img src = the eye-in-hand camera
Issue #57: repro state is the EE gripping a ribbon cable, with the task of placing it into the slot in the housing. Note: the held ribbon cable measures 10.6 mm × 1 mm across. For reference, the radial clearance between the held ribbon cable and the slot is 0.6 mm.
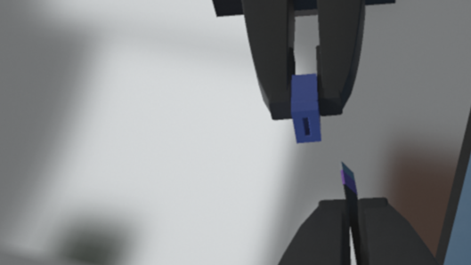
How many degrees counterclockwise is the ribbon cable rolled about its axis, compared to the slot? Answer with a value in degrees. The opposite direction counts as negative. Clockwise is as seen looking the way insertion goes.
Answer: 26
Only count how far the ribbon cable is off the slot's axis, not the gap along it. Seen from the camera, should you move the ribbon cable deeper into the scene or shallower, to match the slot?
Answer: Deeper
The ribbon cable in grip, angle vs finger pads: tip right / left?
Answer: left
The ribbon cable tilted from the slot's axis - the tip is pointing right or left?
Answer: left
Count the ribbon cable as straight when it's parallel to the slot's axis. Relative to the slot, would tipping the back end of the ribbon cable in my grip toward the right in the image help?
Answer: No
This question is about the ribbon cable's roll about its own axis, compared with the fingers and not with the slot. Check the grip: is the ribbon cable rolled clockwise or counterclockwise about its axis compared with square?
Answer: counterclockwise
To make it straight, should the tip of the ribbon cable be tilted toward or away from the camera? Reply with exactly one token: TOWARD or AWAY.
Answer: AWAY
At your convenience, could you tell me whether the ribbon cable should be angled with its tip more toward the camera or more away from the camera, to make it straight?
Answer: Away
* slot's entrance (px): [306, 127]
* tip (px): [346, 167]
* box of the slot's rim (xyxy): [302, 117, 310, 136]
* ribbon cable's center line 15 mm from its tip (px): [352, 202]
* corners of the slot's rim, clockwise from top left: [302, 118], [308, 117], [310, 135], [305, 136]
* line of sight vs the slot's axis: 49 degrees
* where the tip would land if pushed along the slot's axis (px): [342, 121]
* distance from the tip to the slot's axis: 15.5 mm
